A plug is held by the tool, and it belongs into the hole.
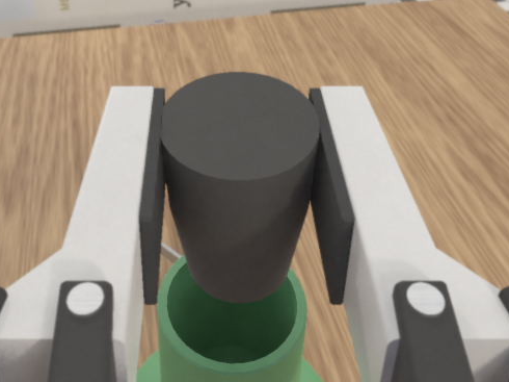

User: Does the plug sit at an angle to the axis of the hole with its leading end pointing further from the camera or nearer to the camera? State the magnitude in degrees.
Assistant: 2° further
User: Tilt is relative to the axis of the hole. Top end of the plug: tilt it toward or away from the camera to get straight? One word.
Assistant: away
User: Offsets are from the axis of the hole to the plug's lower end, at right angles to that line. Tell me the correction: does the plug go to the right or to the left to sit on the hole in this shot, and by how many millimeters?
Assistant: To the left, 1 millimeter
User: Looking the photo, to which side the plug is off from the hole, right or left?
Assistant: Right
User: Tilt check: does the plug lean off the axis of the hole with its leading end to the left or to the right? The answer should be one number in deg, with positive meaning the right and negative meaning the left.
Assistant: 1
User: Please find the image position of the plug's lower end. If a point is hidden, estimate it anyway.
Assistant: [238, 255]
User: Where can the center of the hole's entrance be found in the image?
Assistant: [231, 299]
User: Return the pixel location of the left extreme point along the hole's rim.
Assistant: [167, 296]
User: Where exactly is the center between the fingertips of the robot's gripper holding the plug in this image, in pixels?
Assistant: [235, 126]
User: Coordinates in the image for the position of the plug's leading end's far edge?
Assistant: [239, 214]
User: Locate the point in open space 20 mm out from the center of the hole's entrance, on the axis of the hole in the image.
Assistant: [233, 234]
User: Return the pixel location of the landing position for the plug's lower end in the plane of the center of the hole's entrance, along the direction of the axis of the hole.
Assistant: [237, 299]
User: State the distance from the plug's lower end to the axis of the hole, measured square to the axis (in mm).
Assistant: 1
